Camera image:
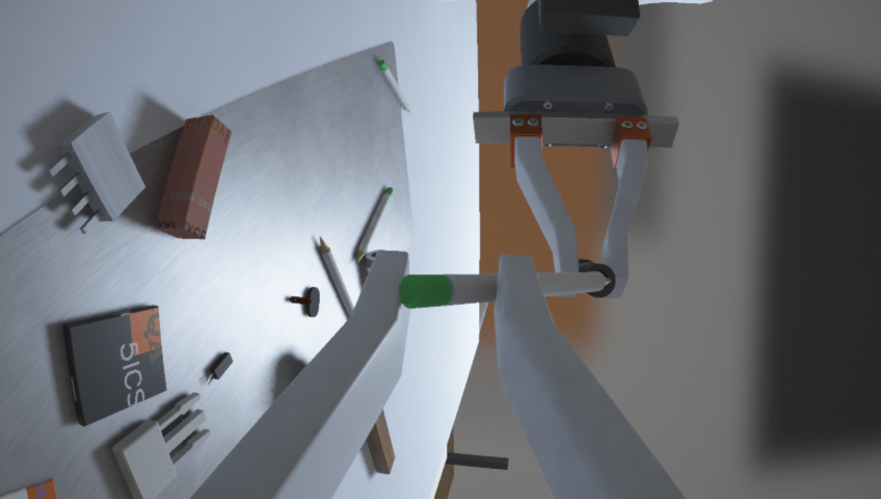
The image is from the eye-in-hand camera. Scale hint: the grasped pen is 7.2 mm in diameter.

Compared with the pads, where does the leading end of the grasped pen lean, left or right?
Right

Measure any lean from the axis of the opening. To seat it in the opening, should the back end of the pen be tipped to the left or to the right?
right

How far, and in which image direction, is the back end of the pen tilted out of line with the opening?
33° to the left

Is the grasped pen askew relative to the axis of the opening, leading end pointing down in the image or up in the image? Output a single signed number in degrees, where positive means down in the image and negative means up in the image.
1

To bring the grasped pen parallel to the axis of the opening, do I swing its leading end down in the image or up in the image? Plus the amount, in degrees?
Up, 1°

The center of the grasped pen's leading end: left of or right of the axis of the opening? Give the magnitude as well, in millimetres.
Right, 4.6 mm
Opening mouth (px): [599, 280]
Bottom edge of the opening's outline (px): [599, 290]
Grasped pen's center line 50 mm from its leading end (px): [550, 284]
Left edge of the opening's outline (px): [589, 280]
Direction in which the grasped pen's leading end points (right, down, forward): [0.68, 0.02, 0.73]
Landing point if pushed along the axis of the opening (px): [610, 280]
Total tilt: 33°
